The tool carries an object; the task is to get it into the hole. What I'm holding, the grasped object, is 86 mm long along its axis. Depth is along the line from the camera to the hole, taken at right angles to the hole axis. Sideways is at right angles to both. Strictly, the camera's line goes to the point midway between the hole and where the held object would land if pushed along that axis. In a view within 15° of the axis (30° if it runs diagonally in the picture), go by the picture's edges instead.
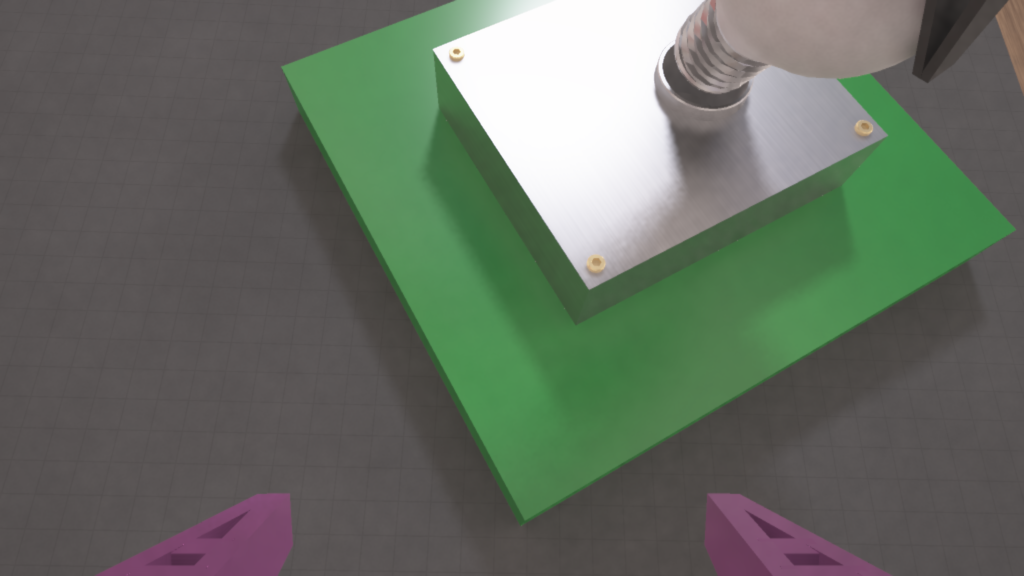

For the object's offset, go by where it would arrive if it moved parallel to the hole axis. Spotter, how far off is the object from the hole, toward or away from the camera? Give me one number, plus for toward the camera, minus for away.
-2.5 mm

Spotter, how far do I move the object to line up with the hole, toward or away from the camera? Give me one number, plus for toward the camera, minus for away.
+2.5 mm

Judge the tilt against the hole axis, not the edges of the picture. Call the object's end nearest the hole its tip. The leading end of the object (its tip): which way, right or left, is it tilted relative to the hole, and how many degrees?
Left, 17°

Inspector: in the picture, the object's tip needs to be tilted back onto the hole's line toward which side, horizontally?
Right

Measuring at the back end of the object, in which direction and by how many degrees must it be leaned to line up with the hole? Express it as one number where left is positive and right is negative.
+17°

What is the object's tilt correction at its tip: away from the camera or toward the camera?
The tip needs 14° toward the camera.

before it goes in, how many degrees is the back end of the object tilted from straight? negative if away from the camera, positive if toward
+14°

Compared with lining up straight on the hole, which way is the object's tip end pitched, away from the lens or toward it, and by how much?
Away from the lens, 14°
